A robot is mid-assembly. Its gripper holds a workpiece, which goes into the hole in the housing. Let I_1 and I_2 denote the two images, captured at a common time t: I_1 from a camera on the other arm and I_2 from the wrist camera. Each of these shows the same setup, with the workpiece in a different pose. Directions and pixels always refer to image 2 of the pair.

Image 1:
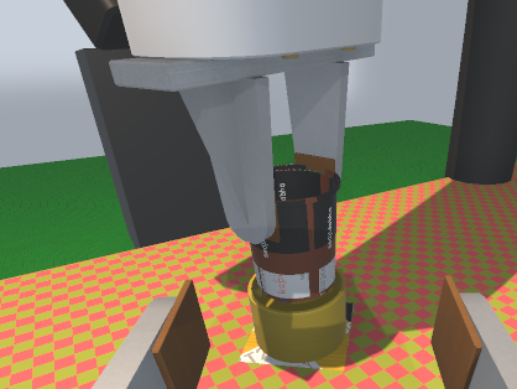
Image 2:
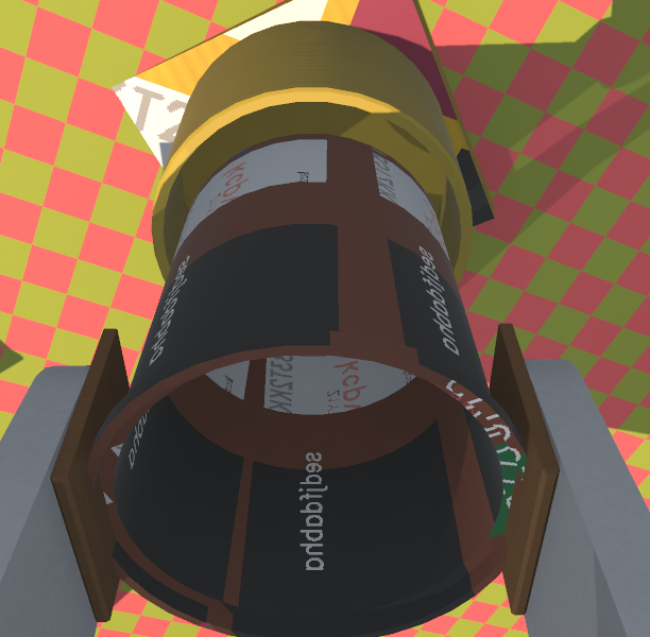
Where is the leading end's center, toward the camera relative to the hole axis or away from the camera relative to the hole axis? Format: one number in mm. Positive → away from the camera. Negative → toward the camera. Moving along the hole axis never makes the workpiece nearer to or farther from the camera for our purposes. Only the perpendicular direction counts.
0
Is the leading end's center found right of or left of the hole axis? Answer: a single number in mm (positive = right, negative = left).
0
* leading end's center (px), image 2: [312, 253]

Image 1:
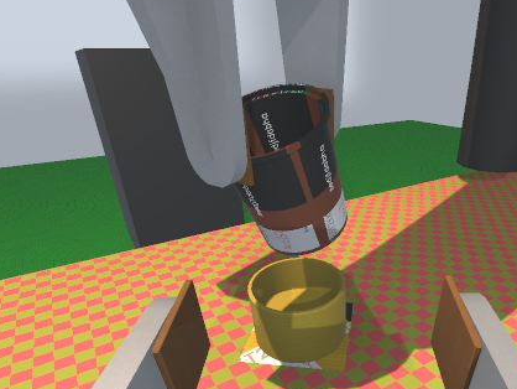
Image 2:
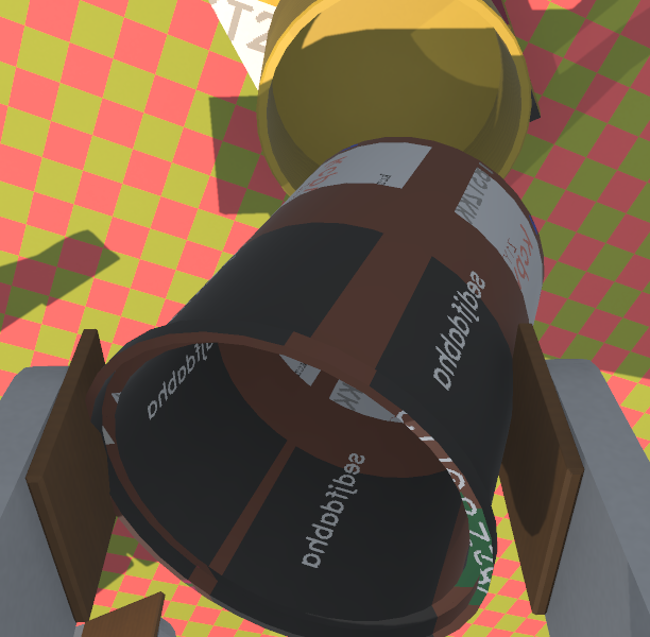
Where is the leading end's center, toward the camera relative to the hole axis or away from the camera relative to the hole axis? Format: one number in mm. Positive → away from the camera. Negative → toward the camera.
7
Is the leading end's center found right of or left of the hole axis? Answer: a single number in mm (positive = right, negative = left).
-1
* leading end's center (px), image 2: [411, 259]

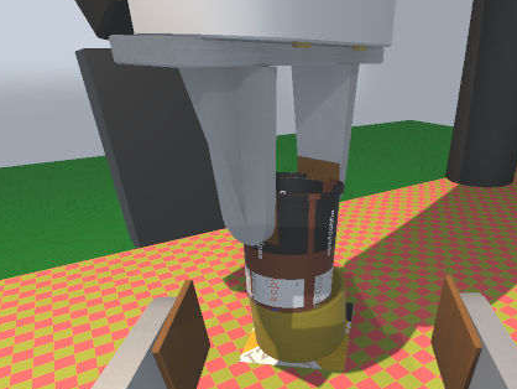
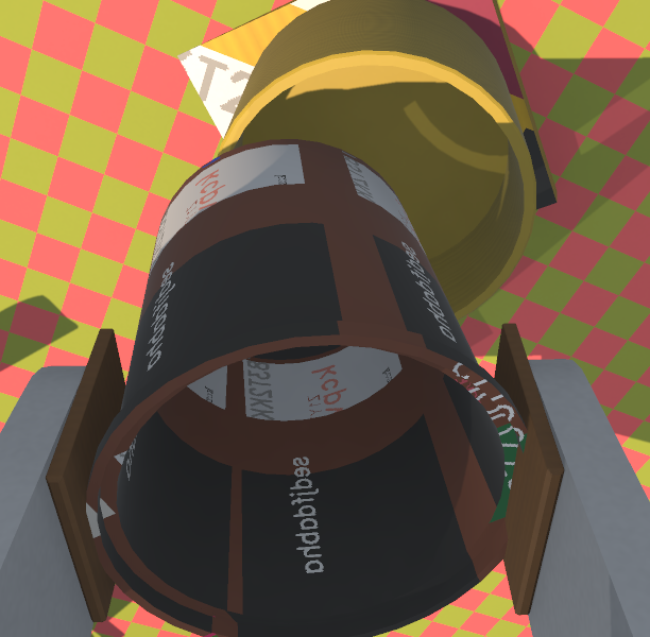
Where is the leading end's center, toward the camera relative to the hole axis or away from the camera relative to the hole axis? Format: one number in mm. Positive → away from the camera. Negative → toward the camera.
7
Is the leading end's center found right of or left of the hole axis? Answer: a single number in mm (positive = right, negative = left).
-12
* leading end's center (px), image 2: [285, 260]
